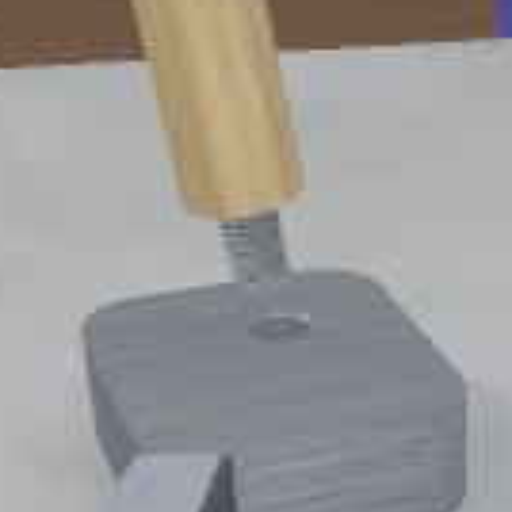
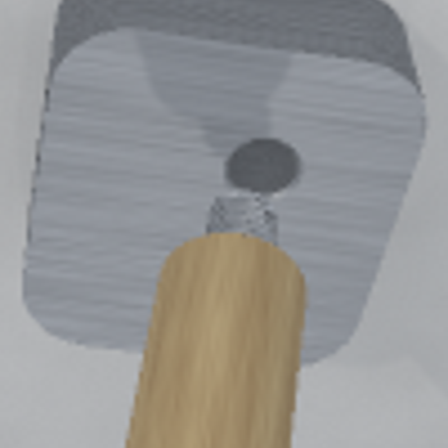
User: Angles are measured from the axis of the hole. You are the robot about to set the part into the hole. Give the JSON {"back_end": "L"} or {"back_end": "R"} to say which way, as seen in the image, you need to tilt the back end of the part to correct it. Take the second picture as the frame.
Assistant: {"back_end": "R"}
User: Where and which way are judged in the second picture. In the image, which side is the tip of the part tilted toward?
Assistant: Right
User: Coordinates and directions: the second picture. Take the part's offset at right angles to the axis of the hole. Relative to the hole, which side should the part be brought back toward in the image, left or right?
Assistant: Right
